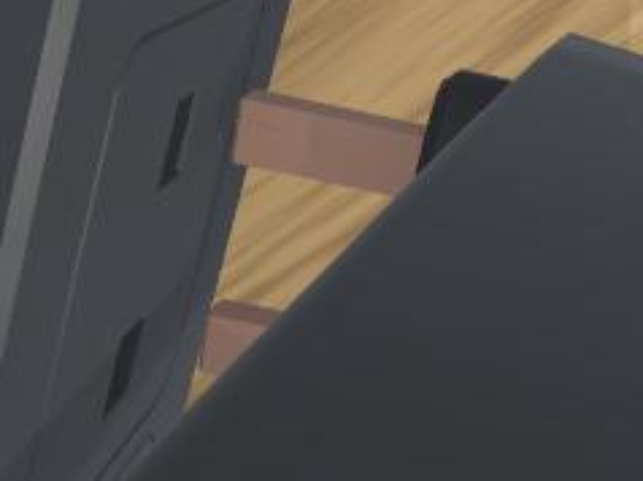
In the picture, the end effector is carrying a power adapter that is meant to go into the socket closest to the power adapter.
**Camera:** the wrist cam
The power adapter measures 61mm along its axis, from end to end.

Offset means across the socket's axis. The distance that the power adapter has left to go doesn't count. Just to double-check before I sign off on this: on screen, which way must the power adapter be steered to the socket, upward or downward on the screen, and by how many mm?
Downward, 3.8 mm

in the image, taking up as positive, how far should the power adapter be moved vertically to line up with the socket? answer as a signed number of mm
-3.8 mm

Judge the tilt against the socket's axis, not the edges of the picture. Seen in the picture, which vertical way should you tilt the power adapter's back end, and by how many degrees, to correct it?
Down, 5°

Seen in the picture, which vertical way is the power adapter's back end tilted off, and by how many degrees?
Up, 5°

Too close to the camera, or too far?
Too far.

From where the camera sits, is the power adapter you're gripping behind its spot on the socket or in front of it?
Behind

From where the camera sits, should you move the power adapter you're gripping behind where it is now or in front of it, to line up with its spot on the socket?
In front

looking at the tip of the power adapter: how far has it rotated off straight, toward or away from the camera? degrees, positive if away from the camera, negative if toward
+2°

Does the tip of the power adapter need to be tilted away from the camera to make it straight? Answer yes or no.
no
